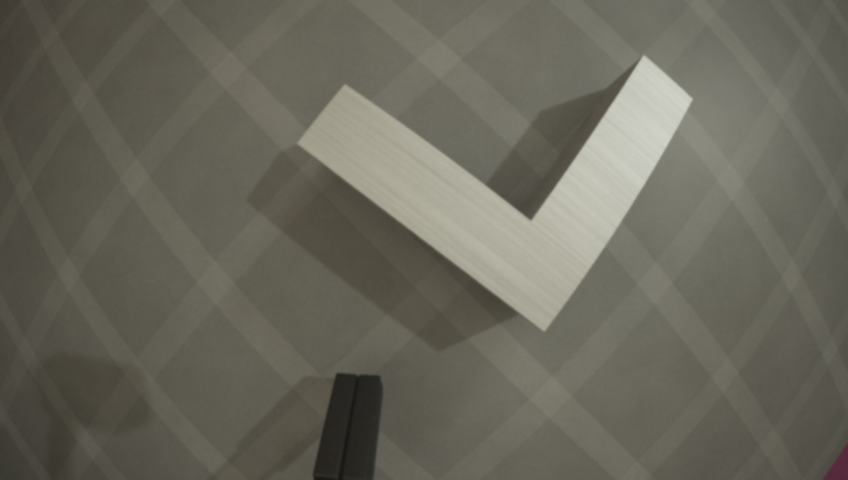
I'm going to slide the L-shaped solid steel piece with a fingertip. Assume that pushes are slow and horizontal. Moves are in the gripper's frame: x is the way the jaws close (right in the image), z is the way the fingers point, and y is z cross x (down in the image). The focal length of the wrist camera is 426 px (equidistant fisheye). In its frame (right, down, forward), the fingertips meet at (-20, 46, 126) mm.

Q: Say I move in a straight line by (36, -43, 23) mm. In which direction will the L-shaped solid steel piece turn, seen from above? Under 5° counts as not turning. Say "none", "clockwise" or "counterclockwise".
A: none

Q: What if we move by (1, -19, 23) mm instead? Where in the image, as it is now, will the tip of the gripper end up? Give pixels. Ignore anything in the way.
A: (368, 297)

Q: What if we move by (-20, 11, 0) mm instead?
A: (302, 404)
